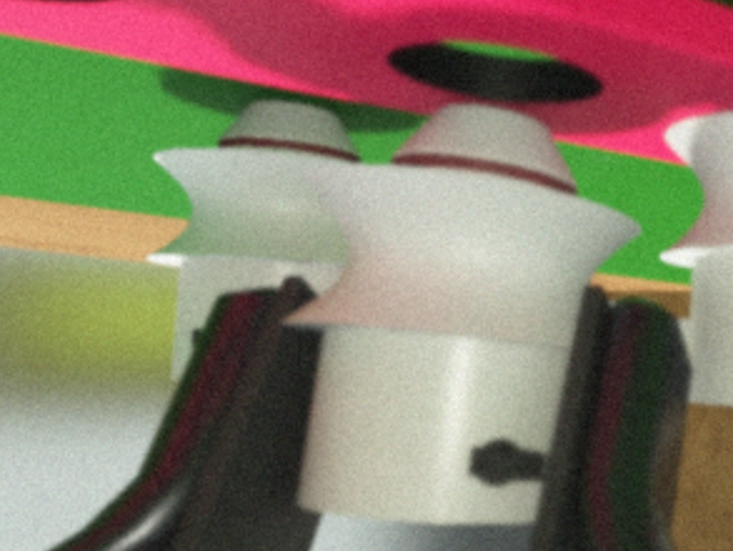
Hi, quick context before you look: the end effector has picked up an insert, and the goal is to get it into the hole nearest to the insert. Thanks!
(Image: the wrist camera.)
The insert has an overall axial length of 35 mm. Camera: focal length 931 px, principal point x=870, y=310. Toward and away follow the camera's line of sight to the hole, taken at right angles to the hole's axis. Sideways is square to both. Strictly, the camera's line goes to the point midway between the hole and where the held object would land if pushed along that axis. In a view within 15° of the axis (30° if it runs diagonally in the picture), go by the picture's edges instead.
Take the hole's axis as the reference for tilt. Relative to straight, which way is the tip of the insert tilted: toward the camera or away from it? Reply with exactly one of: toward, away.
away

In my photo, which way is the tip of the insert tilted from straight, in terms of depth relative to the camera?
Away from the camera

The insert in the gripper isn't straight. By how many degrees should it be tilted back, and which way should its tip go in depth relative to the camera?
2.3°, tip toward the camera

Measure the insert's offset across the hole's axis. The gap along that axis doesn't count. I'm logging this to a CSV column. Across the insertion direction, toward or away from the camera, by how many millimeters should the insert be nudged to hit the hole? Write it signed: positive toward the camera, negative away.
11

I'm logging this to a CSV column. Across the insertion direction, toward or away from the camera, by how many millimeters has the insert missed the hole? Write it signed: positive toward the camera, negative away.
-11

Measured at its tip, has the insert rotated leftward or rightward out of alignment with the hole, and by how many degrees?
Rightward, 4.6°

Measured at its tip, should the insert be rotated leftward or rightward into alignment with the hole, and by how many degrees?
Leftward, 4.6°
